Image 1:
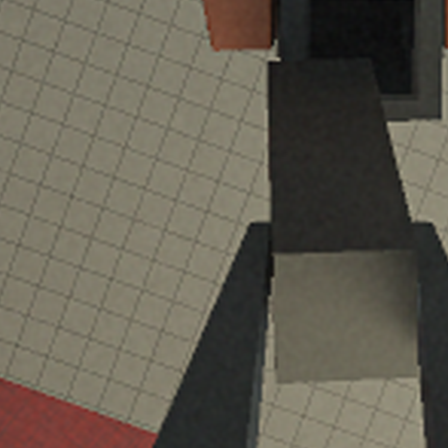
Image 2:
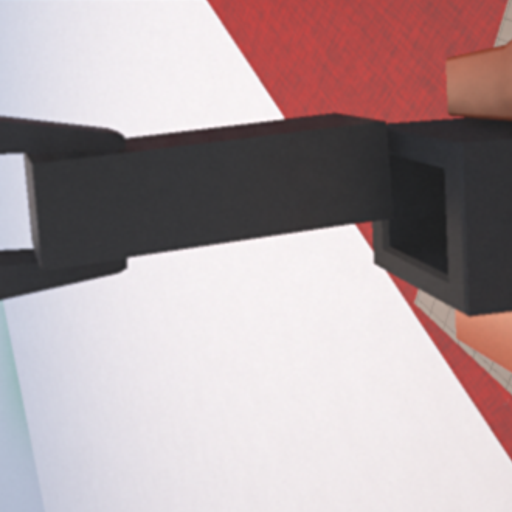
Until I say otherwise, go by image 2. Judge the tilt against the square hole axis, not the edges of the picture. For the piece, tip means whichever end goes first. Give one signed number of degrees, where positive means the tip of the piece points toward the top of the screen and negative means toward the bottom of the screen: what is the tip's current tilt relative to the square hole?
3

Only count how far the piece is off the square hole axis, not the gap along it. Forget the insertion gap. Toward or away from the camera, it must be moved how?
Toward the camera

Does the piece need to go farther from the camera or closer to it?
Closer to the camera, by 6.5 mm.

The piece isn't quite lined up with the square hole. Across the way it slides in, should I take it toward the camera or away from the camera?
toward

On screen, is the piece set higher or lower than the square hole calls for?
higher
